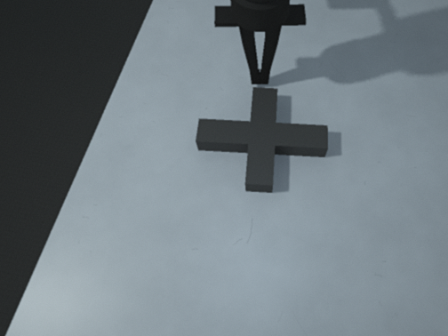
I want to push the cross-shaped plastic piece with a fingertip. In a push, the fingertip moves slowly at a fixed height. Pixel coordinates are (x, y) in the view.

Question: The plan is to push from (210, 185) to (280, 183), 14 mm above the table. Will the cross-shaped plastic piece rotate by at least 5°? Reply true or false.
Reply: true
